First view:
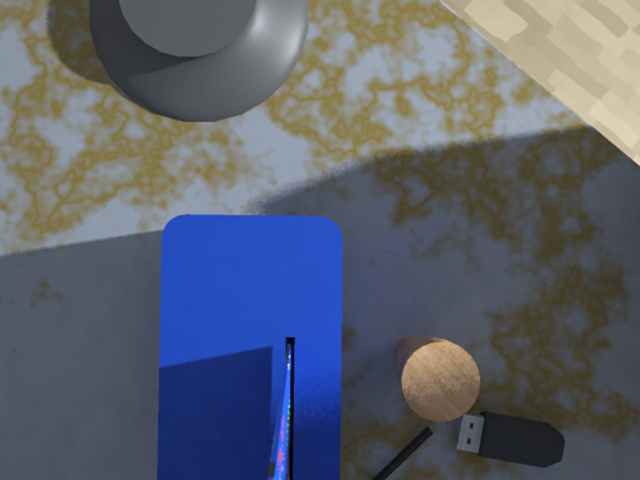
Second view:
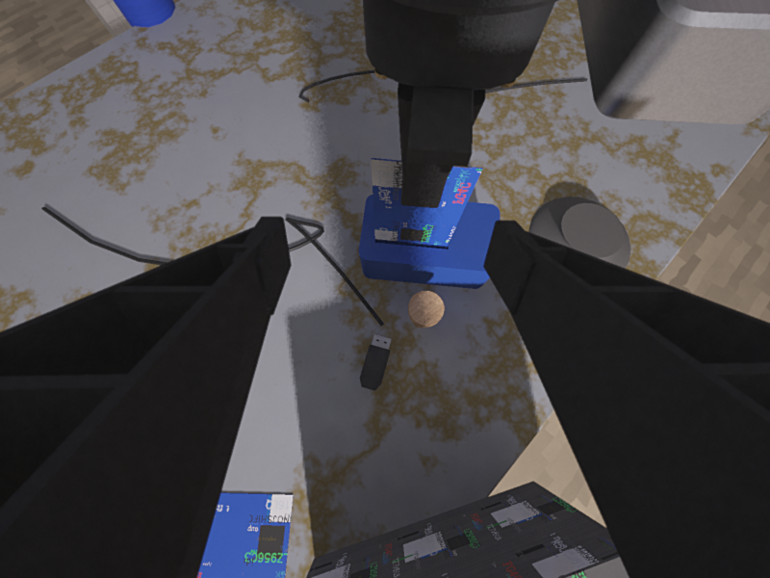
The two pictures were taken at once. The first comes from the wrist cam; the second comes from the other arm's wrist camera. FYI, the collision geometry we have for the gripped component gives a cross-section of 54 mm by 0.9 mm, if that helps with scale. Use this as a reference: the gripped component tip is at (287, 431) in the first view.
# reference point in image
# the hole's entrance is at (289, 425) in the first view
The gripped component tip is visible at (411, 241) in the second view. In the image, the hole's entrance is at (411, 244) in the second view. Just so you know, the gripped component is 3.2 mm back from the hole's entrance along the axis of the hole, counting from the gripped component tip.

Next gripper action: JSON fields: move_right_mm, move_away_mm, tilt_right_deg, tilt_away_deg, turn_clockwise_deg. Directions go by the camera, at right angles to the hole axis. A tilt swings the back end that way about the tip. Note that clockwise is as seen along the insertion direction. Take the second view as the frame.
{"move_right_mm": 0.7, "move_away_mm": -0.1, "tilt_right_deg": -1, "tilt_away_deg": 0, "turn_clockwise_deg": 0}
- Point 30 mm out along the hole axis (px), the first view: (284, 470)
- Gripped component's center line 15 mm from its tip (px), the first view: (286, 452)
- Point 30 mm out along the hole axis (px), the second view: (415, 224)
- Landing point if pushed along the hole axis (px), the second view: (410, 243)
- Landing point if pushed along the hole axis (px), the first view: (288, 427)
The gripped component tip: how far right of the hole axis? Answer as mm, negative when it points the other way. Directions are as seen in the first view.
0
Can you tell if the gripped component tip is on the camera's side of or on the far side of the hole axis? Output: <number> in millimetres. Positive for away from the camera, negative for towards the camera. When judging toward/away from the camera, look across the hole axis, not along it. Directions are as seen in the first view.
1
